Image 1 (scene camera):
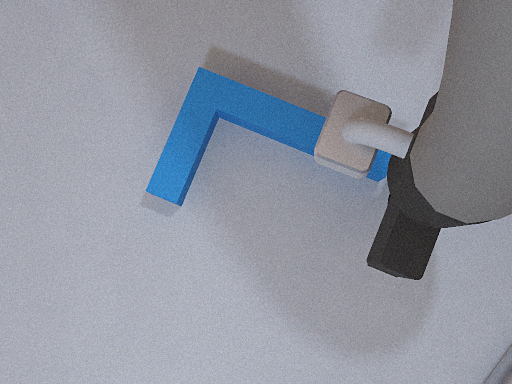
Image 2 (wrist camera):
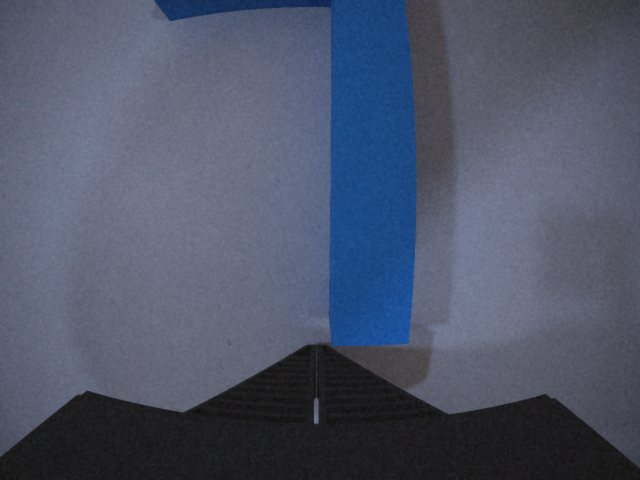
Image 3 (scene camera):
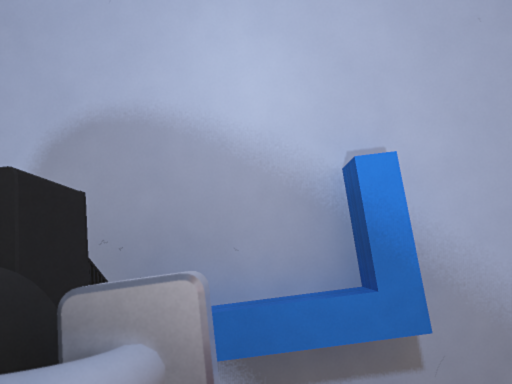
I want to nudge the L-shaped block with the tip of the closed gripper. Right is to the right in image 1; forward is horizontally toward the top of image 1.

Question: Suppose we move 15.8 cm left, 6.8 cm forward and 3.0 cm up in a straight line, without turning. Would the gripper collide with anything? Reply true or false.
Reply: true
